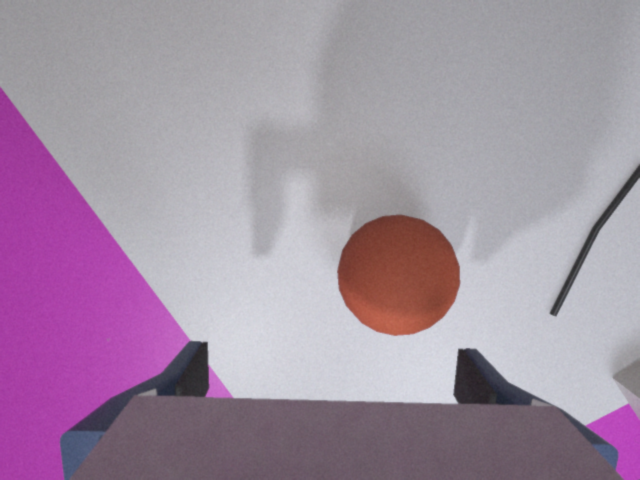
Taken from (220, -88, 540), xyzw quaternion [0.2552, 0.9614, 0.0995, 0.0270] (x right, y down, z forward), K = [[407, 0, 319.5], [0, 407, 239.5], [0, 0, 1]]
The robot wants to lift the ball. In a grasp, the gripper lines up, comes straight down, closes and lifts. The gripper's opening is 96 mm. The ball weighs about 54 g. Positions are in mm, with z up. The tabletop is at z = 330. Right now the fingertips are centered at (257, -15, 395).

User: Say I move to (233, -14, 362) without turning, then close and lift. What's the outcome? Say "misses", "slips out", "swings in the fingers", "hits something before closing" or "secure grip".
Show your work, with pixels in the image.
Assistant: Open fingertips: (272, 305) and (479, 311)
Their height above the table: 32 mm
Way in: clear.
The fingers overlap it by 23 mm from their tips.
Width at the pads: 52 mm
Once gripped, the pads press on it about 20° from head-on.
Weight: about 54 g
Center of mass: (397, 274), 16 mm horizontally from the middle of where it's gripped
The pads can hold that.
Answer: secure grip

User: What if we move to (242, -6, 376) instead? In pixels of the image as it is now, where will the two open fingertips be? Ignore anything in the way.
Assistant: (259, 343) and (478, 349)

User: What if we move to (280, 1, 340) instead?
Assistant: (216, 356) and (395, 361)

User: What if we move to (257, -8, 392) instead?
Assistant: (219, 373) and (459, 380)

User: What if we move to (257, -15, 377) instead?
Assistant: (220, 344) and (441, 350)

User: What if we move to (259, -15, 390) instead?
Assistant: (207, 361) and (445, 367)

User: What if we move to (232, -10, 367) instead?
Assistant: (278, 316) and (489, 321)

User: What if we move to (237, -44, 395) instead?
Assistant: (210, 277) and (468, 284)

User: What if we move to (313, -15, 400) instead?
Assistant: (86, 436) and (330, 442)
